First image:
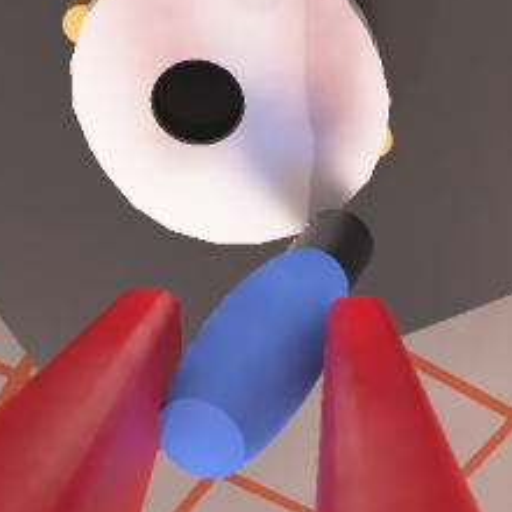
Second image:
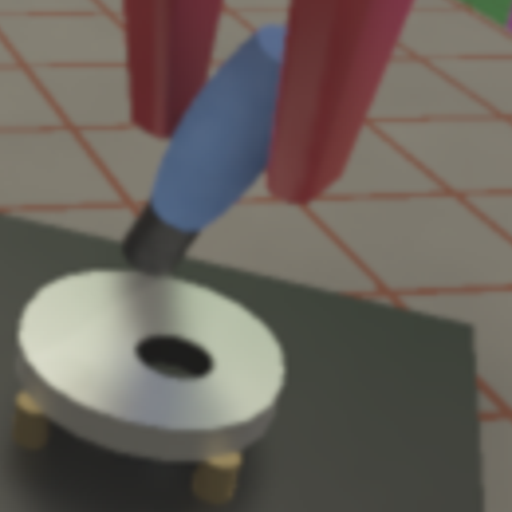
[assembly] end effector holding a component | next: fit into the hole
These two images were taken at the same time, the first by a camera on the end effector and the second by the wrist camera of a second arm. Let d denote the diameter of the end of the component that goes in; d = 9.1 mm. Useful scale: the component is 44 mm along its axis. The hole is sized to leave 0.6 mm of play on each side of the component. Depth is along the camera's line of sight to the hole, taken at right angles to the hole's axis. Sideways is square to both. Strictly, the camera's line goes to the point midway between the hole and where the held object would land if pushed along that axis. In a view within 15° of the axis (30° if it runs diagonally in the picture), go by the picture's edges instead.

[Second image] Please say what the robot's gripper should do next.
Swing the component's tail end 17.4 degrees to the left and 12.4 degrees away from the viewer, pivoting on its tip. Shift the component 6.7 mm to the right and 23.9 mm toward the viewer. Then slide it straight in.
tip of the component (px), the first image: (340, 240)
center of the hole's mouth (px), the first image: (197, 103)
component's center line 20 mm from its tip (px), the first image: (285, 318)
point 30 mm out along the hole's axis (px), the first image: (184, 230)
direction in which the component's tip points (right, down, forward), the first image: [0.28, -0.48, 0.83]
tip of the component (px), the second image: (147, 255)
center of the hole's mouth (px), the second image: (174, 356)
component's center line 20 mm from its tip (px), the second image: (206, 168)
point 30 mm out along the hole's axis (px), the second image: (215, 167)
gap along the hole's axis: 1.7 mm
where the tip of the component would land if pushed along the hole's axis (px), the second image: (145, 264)
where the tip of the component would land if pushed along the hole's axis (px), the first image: (339, 233)
